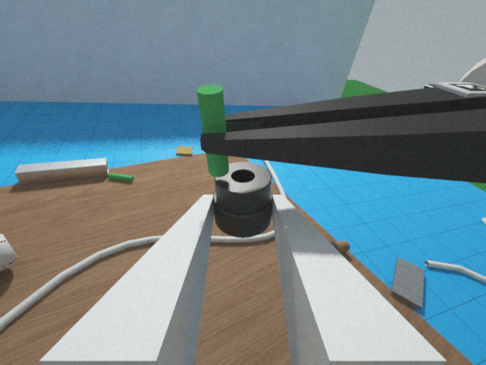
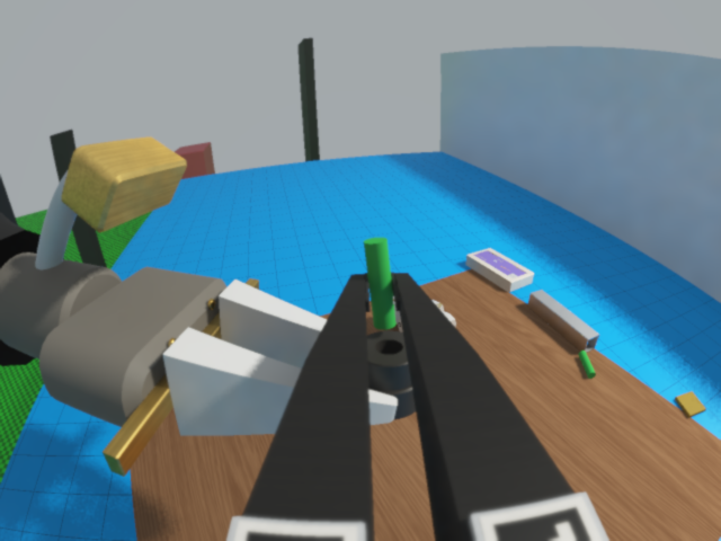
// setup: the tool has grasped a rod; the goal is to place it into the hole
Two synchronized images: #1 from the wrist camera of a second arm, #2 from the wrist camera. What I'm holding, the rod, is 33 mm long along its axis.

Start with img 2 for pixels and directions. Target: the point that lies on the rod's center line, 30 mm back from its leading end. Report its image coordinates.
[376, 248]
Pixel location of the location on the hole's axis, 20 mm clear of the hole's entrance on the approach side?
[389, 296]
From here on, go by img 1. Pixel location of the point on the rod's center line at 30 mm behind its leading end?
[210, 98]
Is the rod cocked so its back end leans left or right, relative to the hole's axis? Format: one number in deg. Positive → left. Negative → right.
+1
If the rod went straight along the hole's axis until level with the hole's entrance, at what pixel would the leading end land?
[219, 178]
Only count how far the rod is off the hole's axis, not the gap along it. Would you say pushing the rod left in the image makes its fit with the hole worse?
Yes
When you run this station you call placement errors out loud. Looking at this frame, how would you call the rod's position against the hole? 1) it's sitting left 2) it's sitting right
1
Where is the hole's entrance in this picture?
[242, 175]
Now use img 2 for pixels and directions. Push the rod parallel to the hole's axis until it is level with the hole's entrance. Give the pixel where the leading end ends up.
[384, 333]
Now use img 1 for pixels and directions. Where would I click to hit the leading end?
[218, 170]
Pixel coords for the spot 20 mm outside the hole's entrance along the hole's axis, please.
[242, 131]
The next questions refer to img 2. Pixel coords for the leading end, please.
[384, 324]
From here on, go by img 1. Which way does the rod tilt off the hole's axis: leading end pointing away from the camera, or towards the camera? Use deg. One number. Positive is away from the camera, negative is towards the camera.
+6
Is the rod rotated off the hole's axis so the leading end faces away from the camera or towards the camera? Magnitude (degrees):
Away, 6°
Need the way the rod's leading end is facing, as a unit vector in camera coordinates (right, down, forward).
[0.02, 0.75, 0.66]
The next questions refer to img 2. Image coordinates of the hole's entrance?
[388, 346]
